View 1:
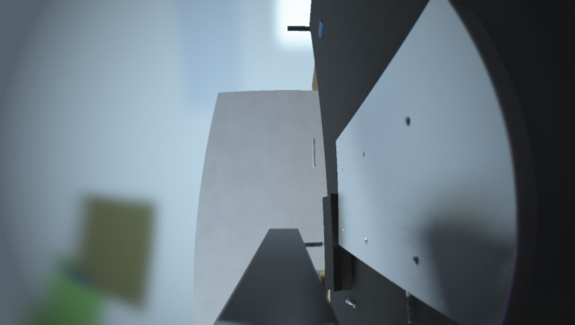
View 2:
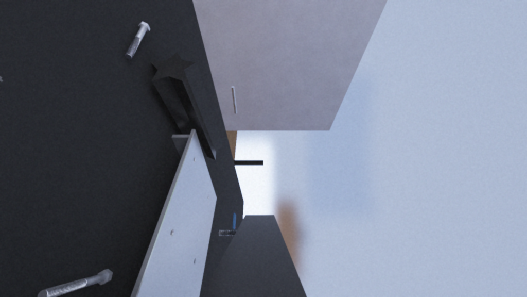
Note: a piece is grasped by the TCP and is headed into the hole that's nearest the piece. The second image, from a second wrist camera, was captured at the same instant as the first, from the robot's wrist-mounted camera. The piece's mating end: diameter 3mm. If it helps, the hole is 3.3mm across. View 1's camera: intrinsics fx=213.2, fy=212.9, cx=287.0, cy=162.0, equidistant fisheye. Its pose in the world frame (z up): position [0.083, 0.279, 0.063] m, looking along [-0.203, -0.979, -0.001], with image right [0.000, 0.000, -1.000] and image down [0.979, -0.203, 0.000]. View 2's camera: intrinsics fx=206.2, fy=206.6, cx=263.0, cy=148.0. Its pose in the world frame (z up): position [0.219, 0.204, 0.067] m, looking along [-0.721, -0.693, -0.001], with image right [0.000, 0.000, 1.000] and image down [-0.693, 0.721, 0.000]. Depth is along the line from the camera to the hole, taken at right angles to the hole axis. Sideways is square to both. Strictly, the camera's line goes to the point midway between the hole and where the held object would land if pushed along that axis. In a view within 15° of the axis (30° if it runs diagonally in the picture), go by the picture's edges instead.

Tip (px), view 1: (322, 244)
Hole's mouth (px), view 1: (366, 241)
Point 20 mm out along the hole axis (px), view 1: (333, 243)
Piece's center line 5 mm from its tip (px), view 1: (314, 244)
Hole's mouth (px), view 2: (172, 232)
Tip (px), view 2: (219, 232)
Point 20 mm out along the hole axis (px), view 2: (208, 232)
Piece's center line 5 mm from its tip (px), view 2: (228, 232)
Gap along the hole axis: 25.9 mm
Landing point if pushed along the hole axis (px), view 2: (172, 232)
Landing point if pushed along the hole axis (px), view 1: (366, 241)
